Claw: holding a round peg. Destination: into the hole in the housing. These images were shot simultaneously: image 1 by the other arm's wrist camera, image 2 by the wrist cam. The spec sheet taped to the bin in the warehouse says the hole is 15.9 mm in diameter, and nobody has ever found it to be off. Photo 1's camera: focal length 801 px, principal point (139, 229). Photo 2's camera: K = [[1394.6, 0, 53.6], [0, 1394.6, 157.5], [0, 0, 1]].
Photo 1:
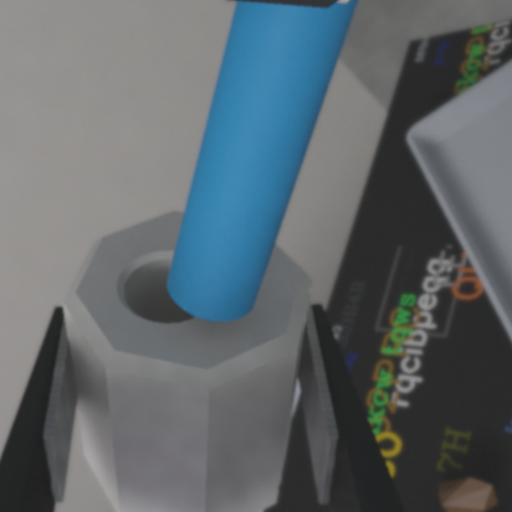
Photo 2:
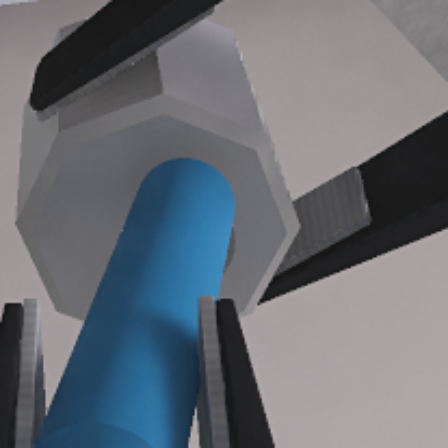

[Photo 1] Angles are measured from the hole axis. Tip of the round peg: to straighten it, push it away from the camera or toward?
Away
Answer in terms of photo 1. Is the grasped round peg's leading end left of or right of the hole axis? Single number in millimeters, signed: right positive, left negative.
6.8
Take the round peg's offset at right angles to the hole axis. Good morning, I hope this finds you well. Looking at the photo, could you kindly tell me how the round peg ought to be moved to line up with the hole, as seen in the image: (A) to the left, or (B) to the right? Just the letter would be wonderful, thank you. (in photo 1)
A
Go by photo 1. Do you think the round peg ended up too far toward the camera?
Yes
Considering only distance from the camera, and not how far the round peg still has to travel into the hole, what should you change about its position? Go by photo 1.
Move it farther from the camera
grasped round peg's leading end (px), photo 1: (208, 299)
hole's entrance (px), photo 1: (168, 285)
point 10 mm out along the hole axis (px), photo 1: (167, 242)
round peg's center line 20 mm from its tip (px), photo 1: (237, 201)
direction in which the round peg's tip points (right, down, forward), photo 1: [-0.17, 0.79, 0.59]
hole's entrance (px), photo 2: (176, 244)
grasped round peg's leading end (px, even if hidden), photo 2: (186, 200)
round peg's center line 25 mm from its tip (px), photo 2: (168, 262)
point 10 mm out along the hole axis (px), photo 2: (181, 276)
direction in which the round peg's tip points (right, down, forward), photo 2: [0.19, -0.31, 0.93]
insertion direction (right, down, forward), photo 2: [0.01, -0.42, 0.91]
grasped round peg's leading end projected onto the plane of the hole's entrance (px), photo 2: (185, 192)
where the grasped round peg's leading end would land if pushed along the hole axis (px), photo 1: (208, 311)
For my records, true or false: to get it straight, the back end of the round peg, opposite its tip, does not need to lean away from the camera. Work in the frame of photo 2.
False
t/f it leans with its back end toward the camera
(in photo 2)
true
